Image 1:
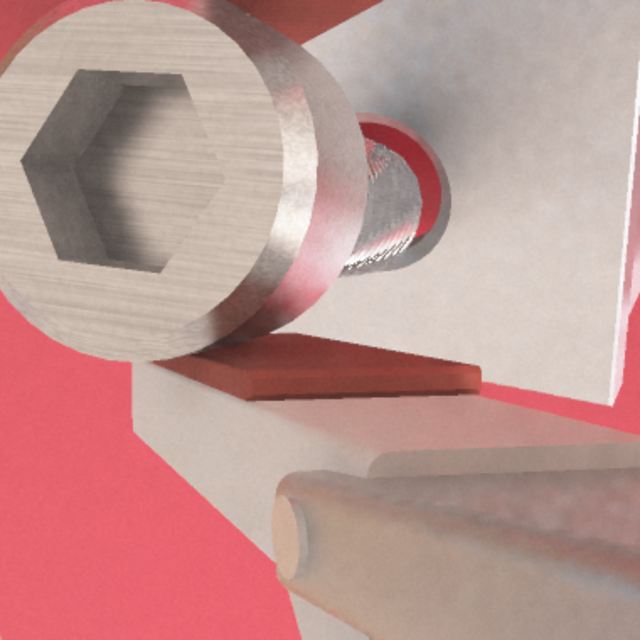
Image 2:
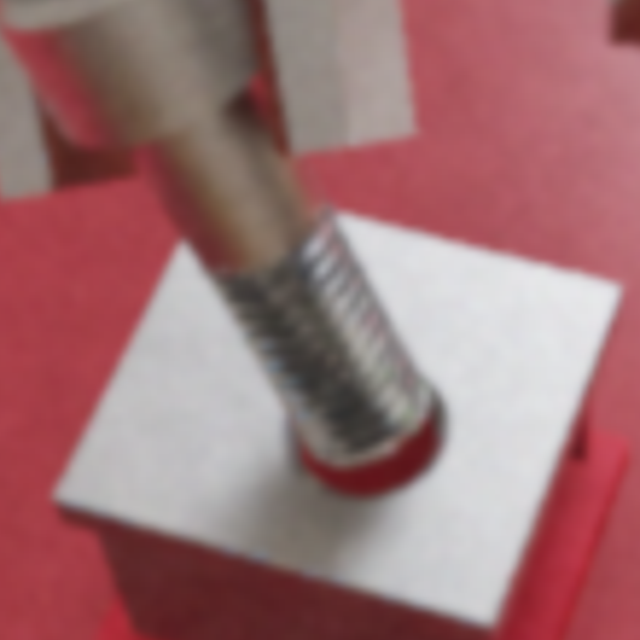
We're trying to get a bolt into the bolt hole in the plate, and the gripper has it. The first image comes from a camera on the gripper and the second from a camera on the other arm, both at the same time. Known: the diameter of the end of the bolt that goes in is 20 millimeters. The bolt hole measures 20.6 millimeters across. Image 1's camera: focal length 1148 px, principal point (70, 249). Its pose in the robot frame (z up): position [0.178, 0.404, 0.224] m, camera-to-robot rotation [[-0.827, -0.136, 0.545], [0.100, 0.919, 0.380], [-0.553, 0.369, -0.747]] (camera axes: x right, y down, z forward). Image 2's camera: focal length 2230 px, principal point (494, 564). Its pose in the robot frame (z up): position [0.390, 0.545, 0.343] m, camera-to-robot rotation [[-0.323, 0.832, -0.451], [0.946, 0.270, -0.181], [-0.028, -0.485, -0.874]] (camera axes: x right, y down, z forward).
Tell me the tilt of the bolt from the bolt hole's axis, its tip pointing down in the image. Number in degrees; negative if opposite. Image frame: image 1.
23.6
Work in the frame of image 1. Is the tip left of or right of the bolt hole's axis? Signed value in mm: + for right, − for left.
-0.4
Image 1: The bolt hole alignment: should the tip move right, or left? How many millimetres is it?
0.4 mm right
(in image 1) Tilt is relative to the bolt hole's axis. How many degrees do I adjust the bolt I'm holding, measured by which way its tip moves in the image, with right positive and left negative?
4.1°
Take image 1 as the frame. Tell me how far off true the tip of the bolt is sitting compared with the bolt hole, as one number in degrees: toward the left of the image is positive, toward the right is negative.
4.1°
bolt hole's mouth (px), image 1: (366, 194)
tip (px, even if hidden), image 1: (353, 207)
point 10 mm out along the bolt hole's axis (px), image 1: (340, 217)
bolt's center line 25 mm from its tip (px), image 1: (308, 200)
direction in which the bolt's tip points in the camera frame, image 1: [0.45, 0.00, 0.89]
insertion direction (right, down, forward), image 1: [0.55, -0.37, 0.75]
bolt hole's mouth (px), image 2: (366, 428)
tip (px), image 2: (368, 417)
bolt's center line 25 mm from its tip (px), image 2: (295, 289)
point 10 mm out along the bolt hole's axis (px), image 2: (361, 389)
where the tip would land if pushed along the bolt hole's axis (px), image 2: (370, 432)
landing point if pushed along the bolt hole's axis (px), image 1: (363, 198)
